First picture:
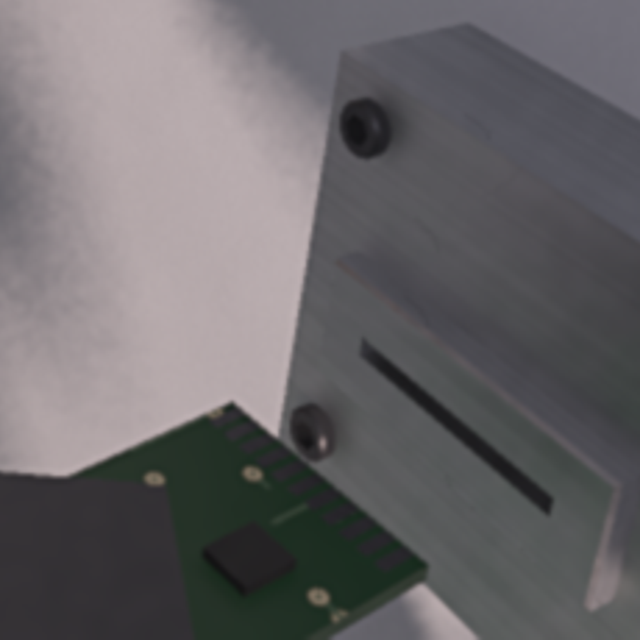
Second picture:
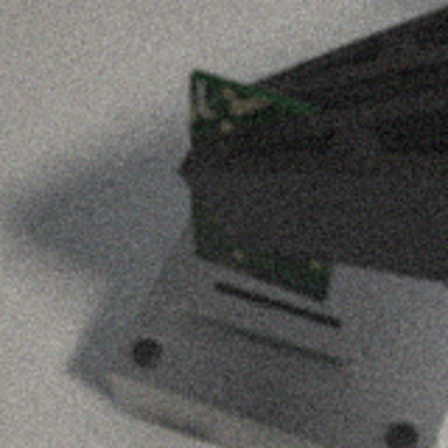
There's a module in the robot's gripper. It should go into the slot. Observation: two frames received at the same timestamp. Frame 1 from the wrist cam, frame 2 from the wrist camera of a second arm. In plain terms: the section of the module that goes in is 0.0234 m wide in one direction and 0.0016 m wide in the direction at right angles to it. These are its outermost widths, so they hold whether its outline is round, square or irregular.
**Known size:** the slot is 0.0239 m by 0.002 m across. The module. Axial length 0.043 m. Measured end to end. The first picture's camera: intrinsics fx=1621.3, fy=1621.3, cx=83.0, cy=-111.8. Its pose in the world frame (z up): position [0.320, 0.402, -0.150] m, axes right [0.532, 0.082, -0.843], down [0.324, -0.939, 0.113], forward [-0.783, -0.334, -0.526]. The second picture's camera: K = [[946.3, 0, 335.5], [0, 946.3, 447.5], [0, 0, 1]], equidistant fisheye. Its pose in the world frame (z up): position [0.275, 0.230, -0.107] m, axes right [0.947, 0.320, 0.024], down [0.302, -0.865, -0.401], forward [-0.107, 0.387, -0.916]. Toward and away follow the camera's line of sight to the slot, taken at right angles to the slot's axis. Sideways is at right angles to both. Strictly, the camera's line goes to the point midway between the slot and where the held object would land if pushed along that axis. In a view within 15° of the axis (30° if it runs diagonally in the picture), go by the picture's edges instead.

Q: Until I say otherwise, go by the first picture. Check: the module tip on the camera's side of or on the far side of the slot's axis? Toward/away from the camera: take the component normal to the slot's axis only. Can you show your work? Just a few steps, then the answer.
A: The first picture: tip at (325, 484), slot at (450, 422)
The second picture: tip at (259, 276), slot at (277, 304)
Let g be the gap along the axis, d the offset away from the first picture's camera, and s the offset downward in the first picture
s ≈ 1.0 mm
In the first picture it looks 11.9 mm out along the axis: 0.78 g + 0.63 d = 11.9
In the second picture it looks -2.7 mm across the axis (right is positive): -0.9 d + 0.43 s = -2.7
Solving: g = 12.4 mm, d = 3.5 mm
Answer: far side
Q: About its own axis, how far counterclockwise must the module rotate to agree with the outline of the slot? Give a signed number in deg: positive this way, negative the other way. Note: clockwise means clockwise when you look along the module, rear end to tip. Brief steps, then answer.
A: Across its tip, its midline runs from (233, 407) to (429, 571)
Matched to the slot, that would run from (233, 408) to (429, 570)
So it's rolled about 0°
Answer: 0
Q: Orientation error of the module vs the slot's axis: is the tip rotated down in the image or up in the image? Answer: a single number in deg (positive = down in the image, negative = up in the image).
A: -4
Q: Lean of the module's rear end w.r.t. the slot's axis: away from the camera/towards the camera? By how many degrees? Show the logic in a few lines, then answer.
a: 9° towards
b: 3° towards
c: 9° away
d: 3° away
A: If it were straight, the module would be seen about 55° from end-on
It's seen about 52° from end-on
Its rear end leans 55 - 52 = 3° towards the camera, so its tip points away from the camera
Answer: b
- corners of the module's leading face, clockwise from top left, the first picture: (234, 400), (431, 564), (427, 579), (231, 414)
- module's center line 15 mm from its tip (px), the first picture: (195, 552)
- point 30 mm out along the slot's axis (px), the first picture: (174, 531)
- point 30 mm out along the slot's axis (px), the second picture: (271, 198)
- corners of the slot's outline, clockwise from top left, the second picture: (217, 281), (343, 320), (339, 329), (212, 290)
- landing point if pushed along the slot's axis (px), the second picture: (262, 317)
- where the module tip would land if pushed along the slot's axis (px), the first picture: (432, 441)
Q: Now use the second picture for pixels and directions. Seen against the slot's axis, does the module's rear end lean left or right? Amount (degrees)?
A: right, 5°
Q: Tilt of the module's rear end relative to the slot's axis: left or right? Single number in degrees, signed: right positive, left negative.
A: 5
